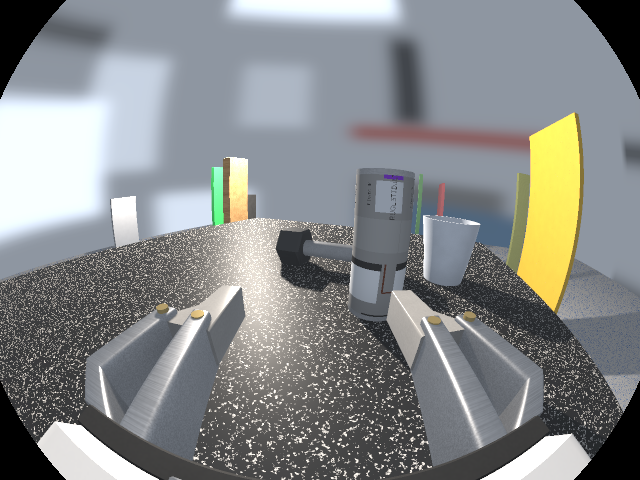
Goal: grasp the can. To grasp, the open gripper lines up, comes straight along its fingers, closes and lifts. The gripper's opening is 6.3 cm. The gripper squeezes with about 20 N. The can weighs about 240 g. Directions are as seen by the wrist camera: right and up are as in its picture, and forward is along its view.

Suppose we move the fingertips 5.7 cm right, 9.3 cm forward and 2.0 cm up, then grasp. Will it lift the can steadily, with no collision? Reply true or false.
false

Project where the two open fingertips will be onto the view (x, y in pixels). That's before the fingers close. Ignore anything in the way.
(349, 248) and (417, 249)

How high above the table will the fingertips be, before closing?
6.7 cm

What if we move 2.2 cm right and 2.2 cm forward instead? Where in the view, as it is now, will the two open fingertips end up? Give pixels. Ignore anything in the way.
(297, 292) and (413, 292)

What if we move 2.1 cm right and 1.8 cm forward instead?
(295, 294) and (415, 293)

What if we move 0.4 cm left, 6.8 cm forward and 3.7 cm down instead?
(271, 324) and (354, 326)

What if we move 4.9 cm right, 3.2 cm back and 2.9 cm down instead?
(368, 409) and (504, 374)
